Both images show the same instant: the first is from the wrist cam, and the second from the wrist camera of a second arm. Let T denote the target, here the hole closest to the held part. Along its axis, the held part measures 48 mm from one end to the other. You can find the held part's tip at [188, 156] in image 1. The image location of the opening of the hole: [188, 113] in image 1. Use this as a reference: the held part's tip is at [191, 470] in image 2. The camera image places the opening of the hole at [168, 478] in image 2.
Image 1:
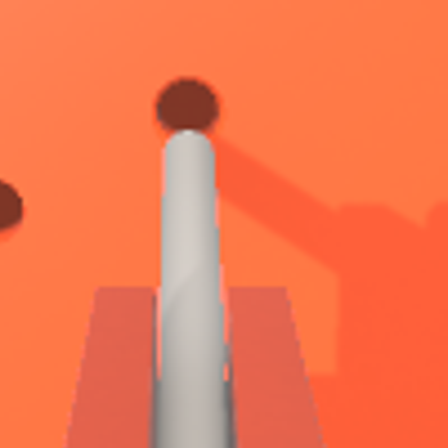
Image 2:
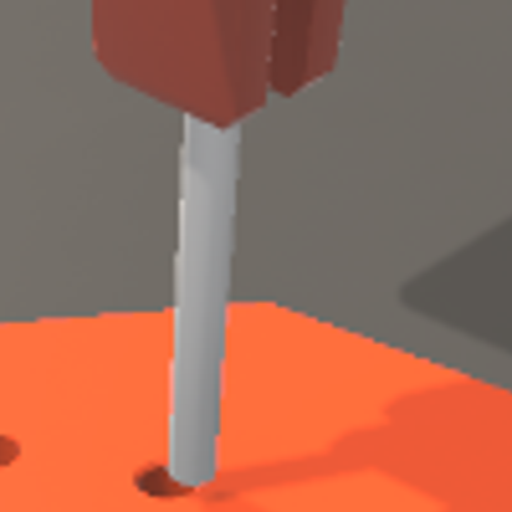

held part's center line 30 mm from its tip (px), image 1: [191, 343]
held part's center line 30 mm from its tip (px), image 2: [210, 150]
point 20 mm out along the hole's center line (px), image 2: [160, 271]
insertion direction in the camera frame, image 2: [0.05, 0.76, 0.65]
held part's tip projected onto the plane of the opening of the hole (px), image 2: [192, 490]
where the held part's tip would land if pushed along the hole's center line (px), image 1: [188, 148]
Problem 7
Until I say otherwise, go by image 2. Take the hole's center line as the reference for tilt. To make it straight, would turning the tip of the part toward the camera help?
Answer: Yes
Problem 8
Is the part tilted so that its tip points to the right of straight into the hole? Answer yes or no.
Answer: no
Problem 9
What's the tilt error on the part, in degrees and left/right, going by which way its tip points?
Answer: 4° left
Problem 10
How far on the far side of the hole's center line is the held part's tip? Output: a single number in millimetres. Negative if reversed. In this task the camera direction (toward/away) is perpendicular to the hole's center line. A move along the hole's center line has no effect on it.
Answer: -2.0
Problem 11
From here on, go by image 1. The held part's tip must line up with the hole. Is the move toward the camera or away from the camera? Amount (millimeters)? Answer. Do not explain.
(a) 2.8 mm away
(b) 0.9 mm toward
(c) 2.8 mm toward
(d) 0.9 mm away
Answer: c
